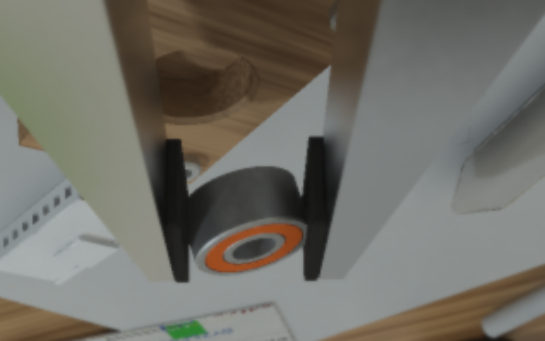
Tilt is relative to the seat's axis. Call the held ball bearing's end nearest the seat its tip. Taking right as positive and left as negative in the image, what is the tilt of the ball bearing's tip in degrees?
-8.8°
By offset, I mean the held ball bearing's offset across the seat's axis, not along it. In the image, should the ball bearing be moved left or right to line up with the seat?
Left
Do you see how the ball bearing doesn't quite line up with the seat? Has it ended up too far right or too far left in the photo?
It's ended up too far right.
